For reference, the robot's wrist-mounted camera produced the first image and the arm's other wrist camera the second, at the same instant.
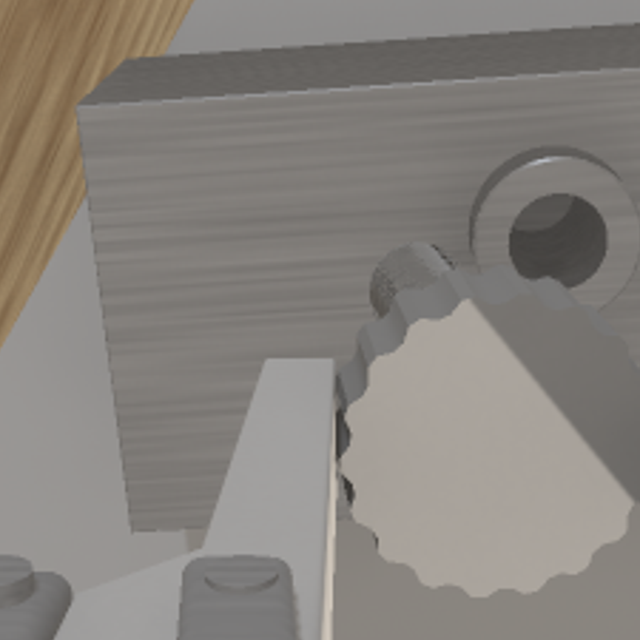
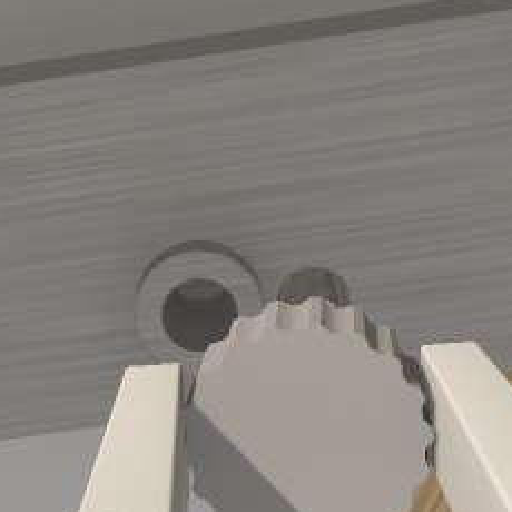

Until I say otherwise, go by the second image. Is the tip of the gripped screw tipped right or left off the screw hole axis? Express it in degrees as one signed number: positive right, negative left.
6
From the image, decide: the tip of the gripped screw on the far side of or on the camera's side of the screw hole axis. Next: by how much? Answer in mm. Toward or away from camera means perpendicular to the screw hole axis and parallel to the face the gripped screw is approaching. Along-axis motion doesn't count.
2.1 mm to the camera's side
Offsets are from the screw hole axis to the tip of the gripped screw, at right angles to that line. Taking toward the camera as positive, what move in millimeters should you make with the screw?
-2.1 mm
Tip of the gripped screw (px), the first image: (415, 287)
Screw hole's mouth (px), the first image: (558, 242)
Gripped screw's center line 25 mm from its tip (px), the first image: (447, 347)
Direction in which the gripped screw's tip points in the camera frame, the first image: [-0.10, -0.35, 0.93]
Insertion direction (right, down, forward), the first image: [0.00, -0.36, 0.93]
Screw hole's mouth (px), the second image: (199, 315)
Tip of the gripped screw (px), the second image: (314, 301)
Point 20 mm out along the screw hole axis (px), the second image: (199, 353)
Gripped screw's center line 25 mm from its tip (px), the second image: (311, 354)
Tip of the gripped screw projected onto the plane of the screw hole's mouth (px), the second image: (309, 287)
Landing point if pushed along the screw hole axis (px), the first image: (413, 268)
